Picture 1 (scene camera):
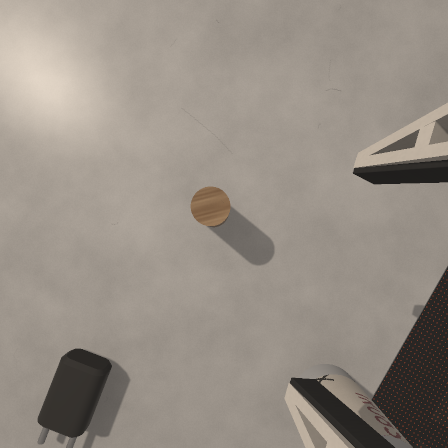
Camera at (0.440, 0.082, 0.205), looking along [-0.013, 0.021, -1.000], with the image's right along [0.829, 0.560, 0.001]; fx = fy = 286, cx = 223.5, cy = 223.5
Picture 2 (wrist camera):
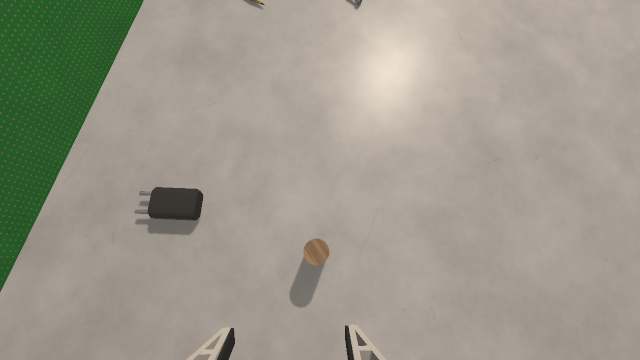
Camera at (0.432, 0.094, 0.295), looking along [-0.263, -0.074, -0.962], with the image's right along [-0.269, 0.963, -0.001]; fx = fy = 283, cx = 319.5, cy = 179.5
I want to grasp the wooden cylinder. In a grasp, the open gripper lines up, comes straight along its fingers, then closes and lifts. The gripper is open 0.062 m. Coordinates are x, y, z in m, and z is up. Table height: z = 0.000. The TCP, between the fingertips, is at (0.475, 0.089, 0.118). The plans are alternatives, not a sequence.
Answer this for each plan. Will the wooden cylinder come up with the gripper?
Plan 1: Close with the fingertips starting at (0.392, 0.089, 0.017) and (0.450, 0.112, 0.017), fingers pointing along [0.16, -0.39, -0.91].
No
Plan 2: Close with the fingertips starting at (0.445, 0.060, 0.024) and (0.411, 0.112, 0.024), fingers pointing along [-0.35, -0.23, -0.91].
Yes
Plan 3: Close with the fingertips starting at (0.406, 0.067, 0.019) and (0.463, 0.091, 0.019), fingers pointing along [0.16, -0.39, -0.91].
Yes
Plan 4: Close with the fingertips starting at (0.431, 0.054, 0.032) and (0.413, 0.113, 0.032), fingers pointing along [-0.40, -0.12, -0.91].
Yes
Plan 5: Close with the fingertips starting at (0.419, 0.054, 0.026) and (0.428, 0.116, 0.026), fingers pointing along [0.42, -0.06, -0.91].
Yes
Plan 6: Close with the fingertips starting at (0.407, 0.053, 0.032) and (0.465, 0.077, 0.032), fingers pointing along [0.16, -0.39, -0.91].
No
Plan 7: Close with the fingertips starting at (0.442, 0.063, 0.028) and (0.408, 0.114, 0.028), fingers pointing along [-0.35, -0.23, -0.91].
Yes
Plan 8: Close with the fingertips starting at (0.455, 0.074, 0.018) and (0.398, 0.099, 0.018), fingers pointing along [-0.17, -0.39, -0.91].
Yes
